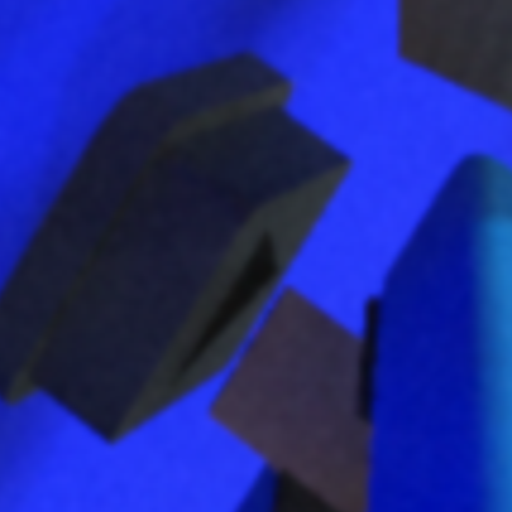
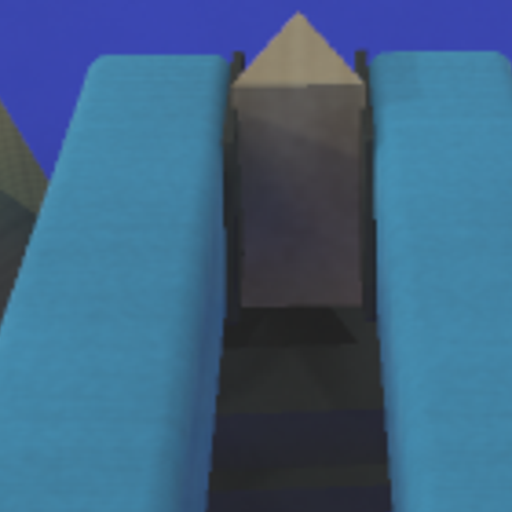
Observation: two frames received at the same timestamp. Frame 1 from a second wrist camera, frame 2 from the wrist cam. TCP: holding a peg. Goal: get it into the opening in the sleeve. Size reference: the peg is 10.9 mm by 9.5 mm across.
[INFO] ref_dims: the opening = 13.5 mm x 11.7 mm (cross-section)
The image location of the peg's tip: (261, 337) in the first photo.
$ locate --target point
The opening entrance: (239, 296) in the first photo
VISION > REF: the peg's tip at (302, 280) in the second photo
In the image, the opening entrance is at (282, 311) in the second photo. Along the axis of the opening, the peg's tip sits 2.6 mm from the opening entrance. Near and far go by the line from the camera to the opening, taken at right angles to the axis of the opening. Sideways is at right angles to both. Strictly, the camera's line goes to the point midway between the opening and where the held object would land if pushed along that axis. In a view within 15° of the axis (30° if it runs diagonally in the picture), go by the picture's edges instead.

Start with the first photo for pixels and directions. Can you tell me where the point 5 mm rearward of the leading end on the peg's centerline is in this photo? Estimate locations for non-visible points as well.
(318, 381)

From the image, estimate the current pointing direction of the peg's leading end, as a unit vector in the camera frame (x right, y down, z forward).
[-0.81, -0.54, 0.25]

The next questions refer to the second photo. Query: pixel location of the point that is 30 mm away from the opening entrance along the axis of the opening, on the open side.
(275, 51)

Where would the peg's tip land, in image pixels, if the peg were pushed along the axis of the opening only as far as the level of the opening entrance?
(303, 300)

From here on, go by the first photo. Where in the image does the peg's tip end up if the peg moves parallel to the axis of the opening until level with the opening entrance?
(231, 314)

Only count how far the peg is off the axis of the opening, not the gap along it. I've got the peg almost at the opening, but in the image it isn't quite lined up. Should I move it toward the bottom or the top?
top

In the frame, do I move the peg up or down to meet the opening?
up

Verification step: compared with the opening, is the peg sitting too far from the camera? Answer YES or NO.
YES

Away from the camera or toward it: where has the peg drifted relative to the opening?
Away from it

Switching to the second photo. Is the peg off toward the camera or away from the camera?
away from the camera

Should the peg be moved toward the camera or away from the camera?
toward the camera
